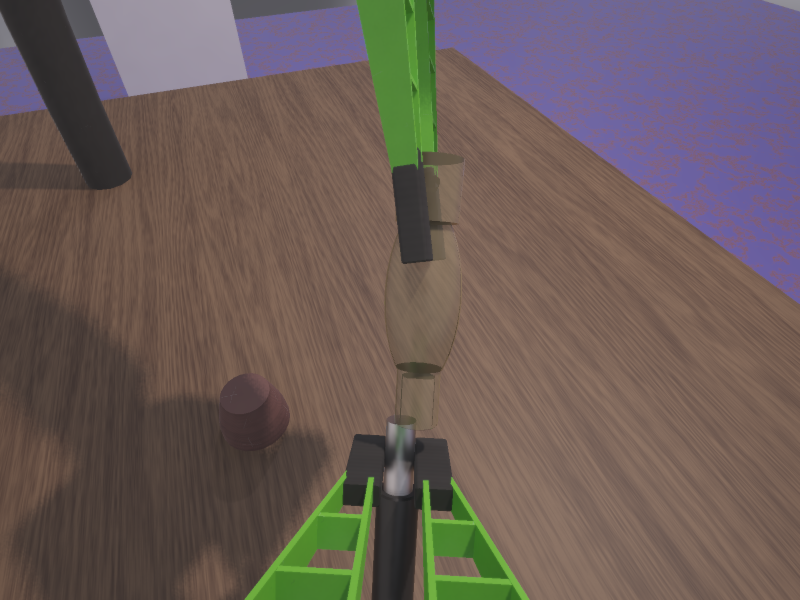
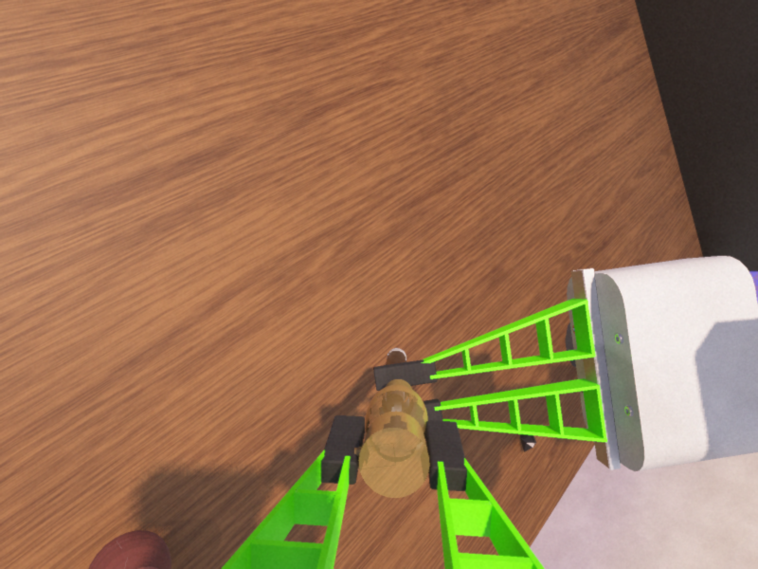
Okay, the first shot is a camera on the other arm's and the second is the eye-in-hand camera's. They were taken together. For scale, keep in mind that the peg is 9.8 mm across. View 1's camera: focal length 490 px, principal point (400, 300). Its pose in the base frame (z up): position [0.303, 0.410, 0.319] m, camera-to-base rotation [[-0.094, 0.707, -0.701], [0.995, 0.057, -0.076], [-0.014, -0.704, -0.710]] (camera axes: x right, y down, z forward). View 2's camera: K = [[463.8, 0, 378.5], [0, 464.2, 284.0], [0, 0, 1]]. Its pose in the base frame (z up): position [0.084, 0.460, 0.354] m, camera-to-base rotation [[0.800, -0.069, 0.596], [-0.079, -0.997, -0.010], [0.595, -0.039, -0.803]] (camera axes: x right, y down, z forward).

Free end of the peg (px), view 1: (401, 419)
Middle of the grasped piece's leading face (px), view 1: (415, 422)
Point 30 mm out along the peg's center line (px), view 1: (406, 329)
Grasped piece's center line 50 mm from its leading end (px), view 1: (424, 267)
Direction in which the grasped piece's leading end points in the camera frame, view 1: [-0.05, 0.99, 0.10]
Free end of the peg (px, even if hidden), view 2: (393, 403)
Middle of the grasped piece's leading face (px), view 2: (398, 393)
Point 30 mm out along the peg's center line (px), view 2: (392, 423)
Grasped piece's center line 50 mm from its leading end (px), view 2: (396, 427)
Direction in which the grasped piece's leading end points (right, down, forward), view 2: [0.06, -0.01, 1.00]
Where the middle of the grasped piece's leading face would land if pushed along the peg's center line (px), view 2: (398, 393)
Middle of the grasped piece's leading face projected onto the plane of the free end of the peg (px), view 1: (415, 423)

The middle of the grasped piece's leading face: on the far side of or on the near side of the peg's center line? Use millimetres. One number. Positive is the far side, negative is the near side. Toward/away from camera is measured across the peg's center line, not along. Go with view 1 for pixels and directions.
-2.7

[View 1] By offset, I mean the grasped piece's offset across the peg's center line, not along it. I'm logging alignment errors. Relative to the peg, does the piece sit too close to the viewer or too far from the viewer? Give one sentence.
It sits too close to the viewer.

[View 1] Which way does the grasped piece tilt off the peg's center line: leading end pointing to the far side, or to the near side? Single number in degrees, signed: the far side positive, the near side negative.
0

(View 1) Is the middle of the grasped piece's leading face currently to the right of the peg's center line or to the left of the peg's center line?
Right

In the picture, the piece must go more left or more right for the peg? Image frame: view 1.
More left

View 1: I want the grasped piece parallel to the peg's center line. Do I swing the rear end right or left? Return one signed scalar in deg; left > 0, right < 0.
0
